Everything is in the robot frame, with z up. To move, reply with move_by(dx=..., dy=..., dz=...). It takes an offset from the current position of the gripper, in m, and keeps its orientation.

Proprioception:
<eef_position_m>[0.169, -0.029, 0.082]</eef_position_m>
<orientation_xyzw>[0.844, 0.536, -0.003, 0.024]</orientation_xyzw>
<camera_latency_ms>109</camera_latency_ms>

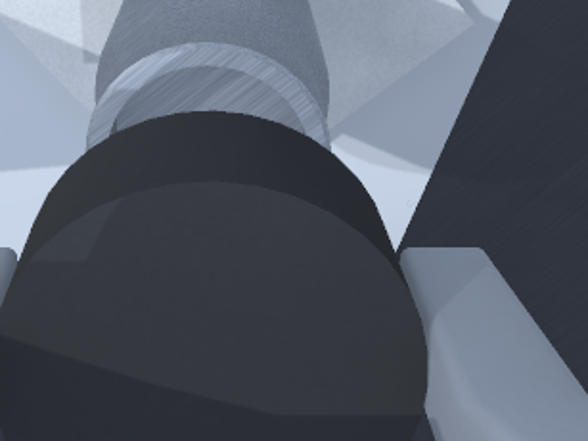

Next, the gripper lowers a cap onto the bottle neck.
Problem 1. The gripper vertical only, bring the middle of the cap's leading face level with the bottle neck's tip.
move_by(dx=0.000, dy=0.000, dz=-0.028)
